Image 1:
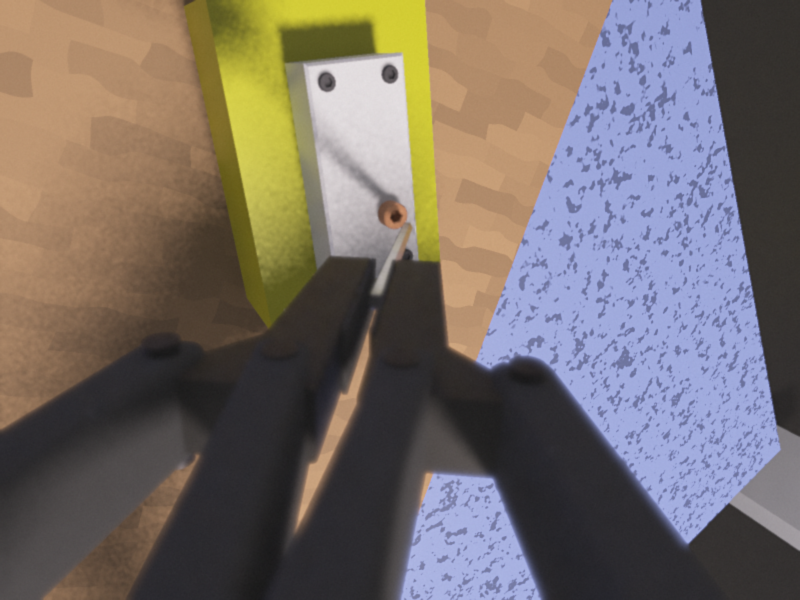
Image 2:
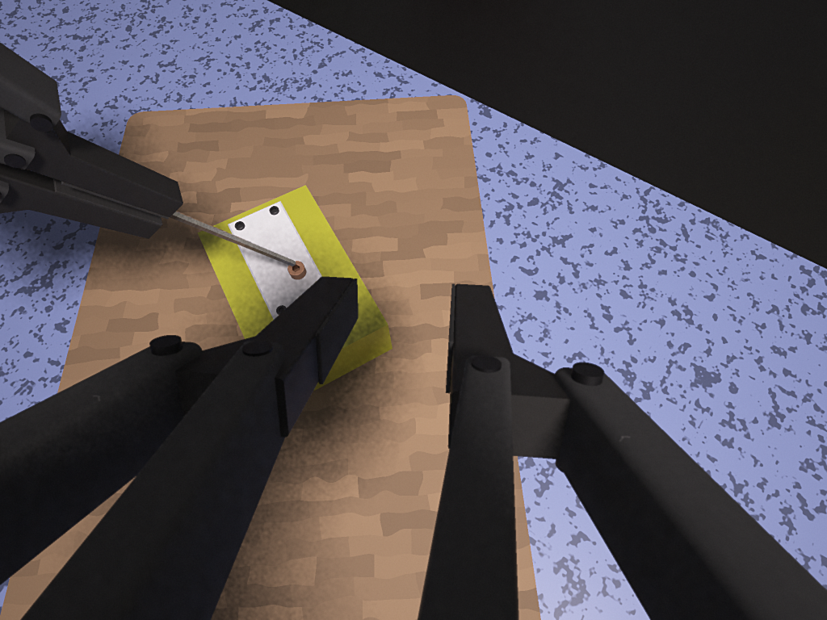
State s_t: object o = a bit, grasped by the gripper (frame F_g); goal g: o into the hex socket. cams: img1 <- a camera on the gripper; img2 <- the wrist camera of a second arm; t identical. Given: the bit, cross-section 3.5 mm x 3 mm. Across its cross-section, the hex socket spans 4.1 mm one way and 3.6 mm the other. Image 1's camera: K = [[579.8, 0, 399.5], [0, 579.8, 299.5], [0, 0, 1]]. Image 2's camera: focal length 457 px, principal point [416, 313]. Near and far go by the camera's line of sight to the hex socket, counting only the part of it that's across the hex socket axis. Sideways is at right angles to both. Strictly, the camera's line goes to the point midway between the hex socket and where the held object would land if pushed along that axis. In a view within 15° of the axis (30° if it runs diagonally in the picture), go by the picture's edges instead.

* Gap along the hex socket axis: 6.9 mm
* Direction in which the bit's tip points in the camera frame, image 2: [0.53, 0.22, 0.82]
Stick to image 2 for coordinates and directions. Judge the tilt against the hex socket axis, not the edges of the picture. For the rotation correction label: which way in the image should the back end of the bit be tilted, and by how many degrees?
Right, 31°
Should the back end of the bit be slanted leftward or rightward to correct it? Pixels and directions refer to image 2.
It should be slanted rightward.
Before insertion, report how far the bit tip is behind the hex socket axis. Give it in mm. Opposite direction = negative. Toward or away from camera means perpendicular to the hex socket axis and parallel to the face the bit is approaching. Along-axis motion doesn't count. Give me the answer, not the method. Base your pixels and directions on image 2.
-1.7
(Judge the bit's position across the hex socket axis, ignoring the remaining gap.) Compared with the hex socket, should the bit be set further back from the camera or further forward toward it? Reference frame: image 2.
Further back
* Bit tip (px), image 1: [407, 227]
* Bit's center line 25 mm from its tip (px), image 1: [400, 243]
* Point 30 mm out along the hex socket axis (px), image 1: [445, 241]
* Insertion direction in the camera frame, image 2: [0.01, 0.40, 0.92]
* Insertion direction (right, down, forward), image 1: [-0.46, -0.34, 0.82]
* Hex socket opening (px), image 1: [396, 216]
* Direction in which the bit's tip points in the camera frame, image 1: [0.09, -0.29, 0.95]
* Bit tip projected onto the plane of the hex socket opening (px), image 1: [397, 221]
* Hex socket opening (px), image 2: [295, 267]
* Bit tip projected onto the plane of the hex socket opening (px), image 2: [297, 270]
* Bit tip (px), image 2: [293, 263]
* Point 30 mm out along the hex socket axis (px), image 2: [278, 234]
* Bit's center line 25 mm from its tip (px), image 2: [251, 246]
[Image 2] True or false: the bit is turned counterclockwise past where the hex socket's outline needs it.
False
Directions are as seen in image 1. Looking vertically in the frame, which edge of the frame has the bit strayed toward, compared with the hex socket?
The bottom edge
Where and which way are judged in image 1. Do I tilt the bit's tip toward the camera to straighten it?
Yes.
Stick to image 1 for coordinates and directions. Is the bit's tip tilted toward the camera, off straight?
No.
